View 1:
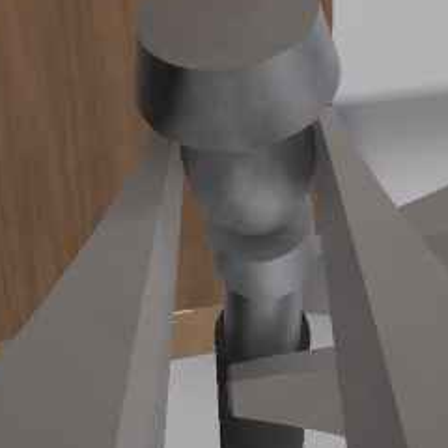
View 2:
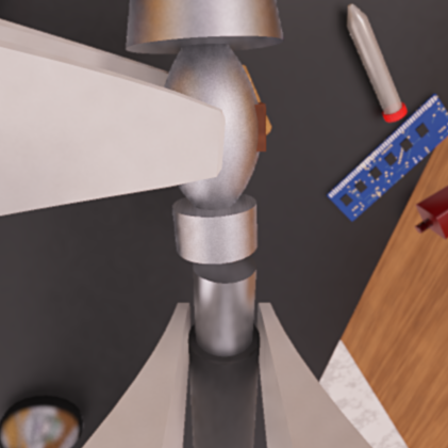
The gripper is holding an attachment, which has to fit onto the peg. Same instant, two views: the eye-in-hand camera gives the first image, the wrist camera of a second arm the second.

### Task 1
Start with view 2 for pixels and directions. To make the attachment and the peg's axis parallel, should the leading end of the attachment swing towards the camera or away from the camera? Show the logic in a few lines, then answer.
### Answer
If it were straight, the attachment would be seen about 60° from end-on
It's seen about 66° from end-on
Its rear end leans 66 - 60 = 6° away from the camera, so its leading end points towards the camera
Final answer: Away

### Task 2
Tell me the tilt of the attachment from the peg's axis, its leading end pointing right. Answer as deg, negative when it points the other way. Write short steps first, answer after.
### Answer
Leading end at [216, 246]
50 mm back along its center line: [206, 63]
If it were straight, that would be at [216, 62]
The difference has a component of 10.6 px left
At about 4.11 px/mm, that's 10.6 / 4.11 = 2.6 mm
Its rear end leans asin(2.6 / 50) = 3° that way, so its leading end points right
Final answer: +3
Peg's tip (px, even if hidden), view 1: [263, 259]
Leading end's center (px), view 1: [264, 249]
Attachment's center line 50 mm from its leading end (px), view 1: [239, 86]
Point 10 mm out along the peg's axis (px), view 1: [263, 230]
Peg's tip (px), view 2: [224, 264]
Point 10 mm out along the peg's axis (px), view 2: [224, 236]
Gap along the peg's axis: 6.6 mm
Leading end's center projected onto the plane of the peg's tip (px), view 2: [217, 265]
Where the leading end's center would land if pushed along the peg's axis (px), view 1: [263, 268]

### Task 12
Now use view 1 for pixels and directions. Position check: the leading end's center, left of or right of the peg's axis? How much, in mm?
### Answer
Right, 0.2 mm
